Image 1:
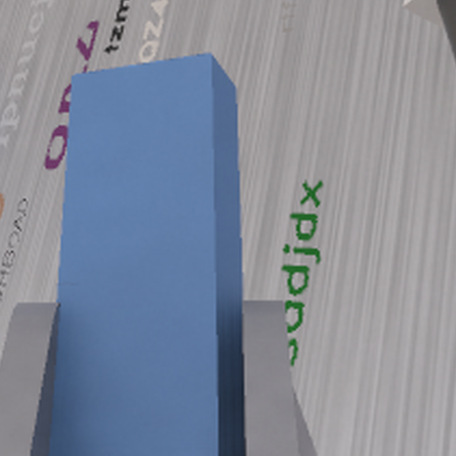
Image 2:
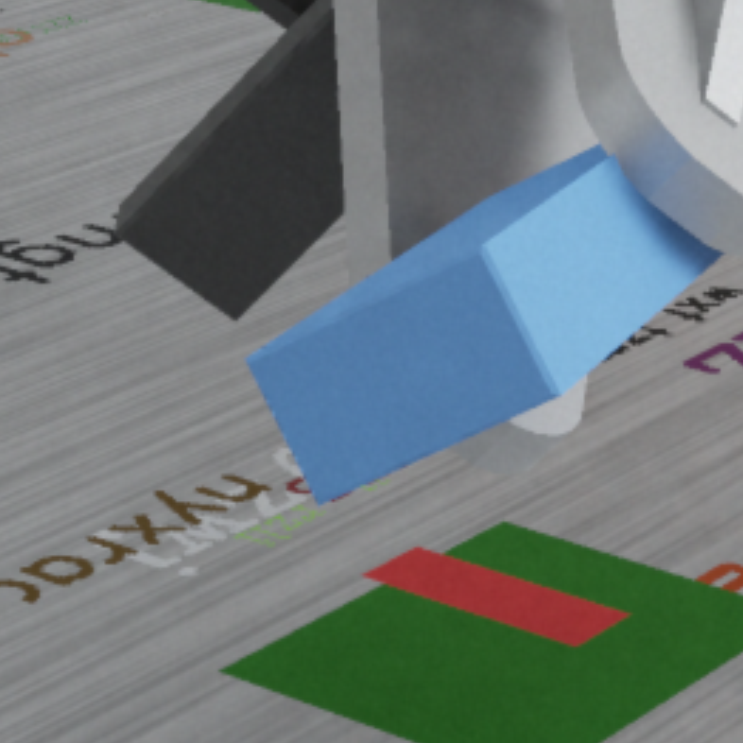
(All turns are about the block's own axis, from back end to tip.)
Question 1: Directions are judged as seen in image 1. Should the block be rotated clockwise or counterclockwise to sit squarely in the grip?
clockwise
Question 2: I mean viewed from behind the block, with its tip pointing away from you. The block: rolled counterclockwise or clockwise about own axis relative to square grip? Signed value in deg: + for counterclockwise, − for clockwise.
16.9
